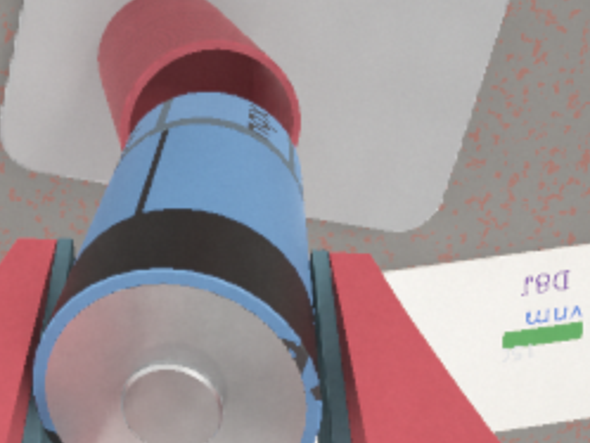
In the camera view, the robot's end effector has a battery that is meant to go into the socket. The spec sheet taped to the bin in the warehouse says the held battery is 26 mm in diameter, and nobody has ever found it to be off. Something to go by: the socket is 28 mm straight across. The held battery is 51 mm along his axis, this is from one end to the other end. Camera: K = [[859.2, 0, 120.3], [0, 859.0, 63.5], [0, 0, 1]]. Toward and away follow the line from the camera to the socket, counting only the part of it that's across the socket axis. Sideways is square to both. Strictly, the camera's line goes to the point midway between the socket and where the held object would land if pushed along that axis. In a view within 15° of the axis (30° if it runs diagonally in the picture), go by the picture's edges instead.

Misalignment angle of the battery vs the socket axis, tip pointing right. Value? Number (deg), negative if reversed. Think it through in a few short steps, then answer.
Tip at [209, 176]
50 mm back along its center line: [172, 401]
If it were straight, that would be at [325, 395]
The difference has a component of 135.8 px left
At about 11.22 px/mm, that's 135.8 / 11.22 = 12.1 mm
Its rear end leans asin(12.1 / 50) = 14° that way, so its tip points right
=> 14
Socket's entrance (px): [211, 130]
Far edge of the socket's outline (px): [249, 195]
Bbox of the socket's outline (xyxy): [129, 49, 292, 207]
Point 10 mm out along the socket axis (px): [225, 151]
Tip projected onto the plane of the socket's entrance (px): [185, 131]
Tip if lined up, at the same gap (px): [239, 175]
